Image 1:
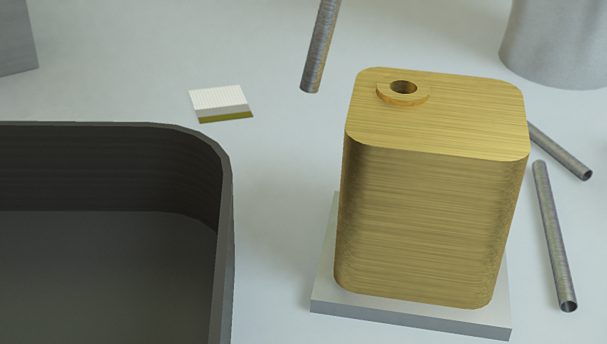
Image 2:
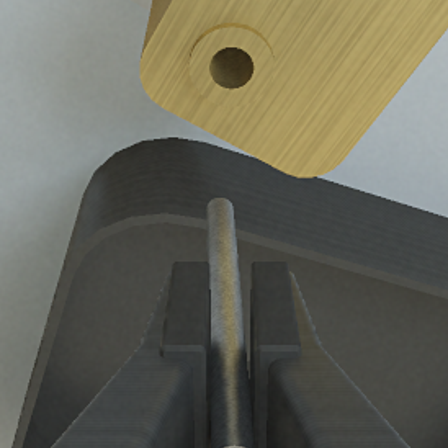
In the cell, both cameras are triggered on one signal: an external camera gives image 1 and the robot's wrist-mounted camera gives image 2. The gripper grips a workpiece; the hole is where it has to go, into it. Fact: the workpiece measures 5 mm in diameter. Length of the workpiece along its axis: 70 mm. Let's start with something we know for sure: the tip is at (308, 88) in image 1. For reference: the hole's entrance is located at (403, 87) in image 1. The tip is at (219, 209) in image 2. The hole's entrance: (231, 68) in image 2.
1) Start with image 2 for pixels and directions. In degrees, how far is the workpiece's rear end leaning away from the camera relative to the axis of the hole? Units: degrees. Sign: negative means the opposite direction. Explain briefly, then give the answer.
If it were straight, the workpiece would be seen about 34° from end-on
It's seen about 23° from end-on
Its rear end leans 34 - 23 = 11° closer to the camera, so its tip points farther from the camera
=> -11

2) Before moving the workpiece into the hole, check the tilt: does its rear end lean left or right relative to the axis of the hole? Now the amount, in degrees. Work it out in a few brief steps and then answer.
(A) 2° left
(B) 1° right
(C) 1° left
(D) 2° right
Tip at (219, 209)
50 mm back along its center line: (228, 360)
If it were straight, that would be at (216, 412)
The difference has a component of 11.6 px right
At about 7.38 px/mm, that's 11.6 / 7.38 = 1.6 mm
Its rear end leans asin(1.6 / 50) = 2° that way, so its tip points left
=> D

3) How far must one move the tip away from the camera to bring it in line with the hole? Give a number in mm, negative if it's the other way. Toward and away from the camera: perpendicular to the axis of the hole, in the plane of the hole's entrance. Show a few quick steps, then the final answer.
Image 2: tip at (219, 209), hole at (231, 68)
Image 1: tip at (308, 88), hole at (403, 87)
Let g be the gap along the axis, d the offset away from image 2's camera, and s the offset to the right in image 2
s ≈ -1.9 mm
In image 2 it looks 25.5 mm out along the axis: 0.42 g + 0.91 d + 0.01 s = 25.5
In image 1 it looks -3.2 mm out along the axis: 0.88 g - 0.25 d - 0.41 s = -3.2
Solving: g = 3.0 mm, d = 26.6 mm
=> -26.6

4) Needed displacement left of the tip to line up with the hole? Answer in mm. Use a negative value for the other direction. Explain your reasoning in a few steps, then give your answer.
Tip at (219, 209), hole at (231, 68)
Gap along the axis ≈ 3.0 mm
Pushed straight in, it lands at (220, 200)
Its miss has a component of 10.4 px left
Scale that way ≈ 5.59 px/mm
Offset = 10.4 / 5.59 = 1.9 mm
=> -1.9
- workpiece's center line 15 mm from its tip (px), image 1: (322, 35)
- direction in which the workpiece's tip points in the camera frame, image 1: [-0.22, 0.81, 0.54]
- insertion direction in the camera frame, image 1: [-0.03, 0.81, 0.59]
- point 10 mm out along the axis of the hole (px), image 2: (231, 95)
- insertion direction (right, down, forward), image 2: [0.00, -0.63, 0.78]
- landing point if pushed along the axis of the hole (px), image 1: (308, 98)
